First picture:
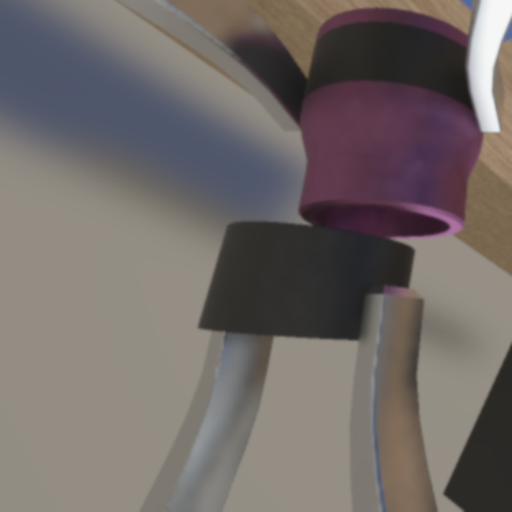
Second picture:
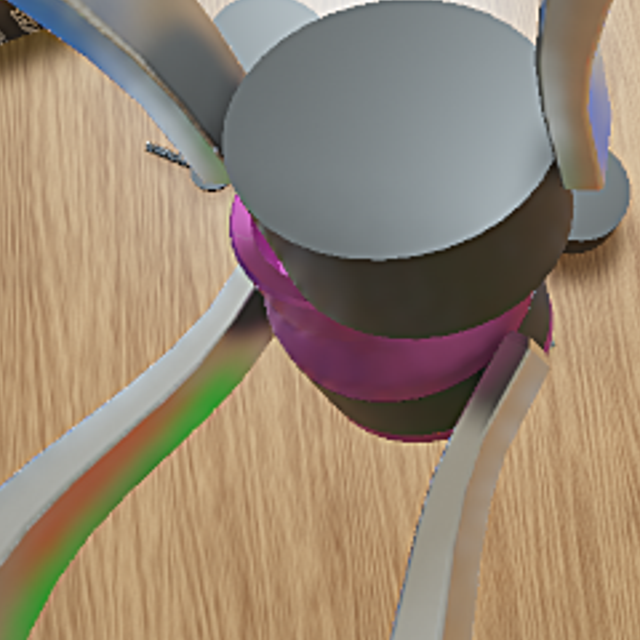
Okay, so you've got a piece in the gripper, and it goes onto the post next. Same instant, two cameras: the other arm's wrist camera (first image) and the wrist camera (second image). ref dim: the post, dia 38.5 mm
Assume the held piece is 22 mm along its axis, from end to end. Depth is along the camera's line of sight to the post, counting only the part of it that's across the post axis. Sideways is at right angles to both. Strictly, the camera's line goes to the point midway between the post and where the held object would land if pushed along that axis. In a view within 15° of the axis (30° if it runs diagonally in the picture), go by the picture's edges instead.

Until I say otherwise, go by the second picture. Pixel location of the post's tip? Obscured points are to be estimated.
(357, 196)
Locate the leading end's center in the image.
(429, 211)
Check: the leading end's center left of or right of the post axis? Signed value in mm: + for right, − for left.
8.2
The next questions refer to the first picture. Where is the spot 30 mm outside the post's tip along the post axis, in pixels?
(368, 354)
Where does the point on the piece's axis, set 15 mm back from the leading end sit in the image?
(313, 302)
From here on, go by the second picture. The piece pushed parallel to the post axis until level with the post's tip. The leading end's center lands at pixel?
(436, 224)
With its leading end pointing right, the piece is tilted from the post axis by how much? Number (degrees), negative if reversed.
-4
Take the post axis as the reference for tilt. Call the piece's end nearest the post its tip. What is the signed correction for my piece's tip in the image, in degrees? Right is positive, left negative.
4°
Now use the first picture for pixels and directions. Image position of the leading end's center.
(327, 239)
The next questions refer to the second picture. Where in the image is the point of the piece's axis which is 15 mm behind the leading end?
(408, 150)
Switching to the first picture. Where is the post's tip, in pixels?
(384, 223)
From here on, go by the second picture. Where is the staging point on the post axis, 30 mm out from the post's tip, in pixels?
(278, 63)
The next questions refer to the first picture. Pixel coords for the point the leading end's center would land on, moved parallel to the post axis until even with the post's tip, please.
(330, 224)
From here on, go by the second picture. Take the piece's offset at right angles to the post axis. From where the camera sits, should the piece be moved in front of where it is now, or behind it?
behind
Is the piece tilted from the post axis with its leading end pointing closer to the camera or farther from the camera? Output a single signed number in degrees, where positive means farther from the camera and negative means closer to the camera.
3
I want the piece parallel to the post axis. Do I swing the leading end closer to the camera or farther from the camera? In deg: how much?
3° closer
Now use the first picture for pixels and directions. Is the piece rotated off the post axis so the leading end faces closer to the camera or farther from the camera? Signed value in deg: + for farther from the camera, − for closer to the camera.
-3
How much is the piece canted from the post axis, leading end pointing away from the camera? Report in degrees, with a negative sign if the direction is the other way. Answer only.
-3
